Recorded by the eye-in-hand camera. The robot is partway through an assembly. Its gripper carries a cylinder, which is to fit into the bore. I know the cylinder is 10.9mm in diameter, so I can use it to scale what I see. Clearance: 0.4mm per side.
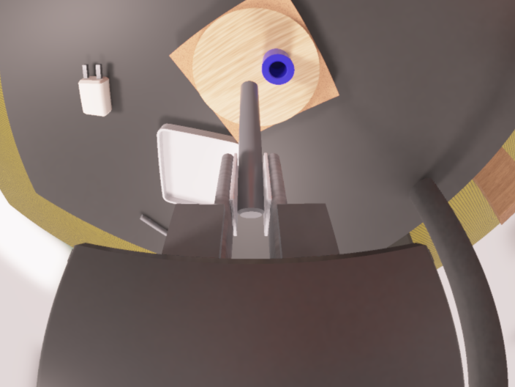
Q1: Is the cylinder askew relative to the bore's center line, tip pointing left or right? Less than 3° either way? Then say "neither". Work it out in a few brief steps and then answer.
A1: Tip at [249, 86]
50 mm back along its center line: [250, 153]
If it were straight, that would be at [239, 123]
The difference has a component of 9.7 px right
At about 2.3 px/mm, that's 9.7 / 2.3 = 4.2 mm
Its tail end leans asin(4.2 / 50) = 5° that way, so its tip points left
Answer: left

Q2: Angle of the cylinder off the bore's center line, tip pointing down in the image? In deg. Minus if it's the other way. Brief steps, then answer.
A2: Tip at [249, 86]
50 mm back along its center line: [250, 153]
If it were straight, that would be at [239, 123]
The difference has a component of 32.8 px down in the image
At about 1.95 px/mm, that's 32.8 / 1.95 = 16.8 mm
Its tail end leans asin(16.8 / 50) = 20° that way, so its tip points up in the image
Answer: -20

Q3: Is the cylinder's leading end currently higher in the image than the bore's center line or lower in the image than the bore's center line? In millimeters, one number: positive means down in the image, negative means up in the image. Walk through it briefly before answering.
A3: Tip at [249, 86], bore at [278, 69]
Gap along the axis ≈ 12.6 mm
Pushed straight in, it lands at [250, 81]
Its miss has a component of 12.4 px down in the image
Scale that way ≈ 1.42 px/mm
Offset = 12.4 / 1.42 = 8.7 mm
Answer: 8.7

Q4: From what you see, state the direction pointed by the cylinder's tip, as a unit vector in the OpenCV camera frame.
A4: [-0.01, -0.89, 0.45]

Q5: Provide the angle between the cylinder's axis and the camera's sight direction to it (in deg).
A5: 37
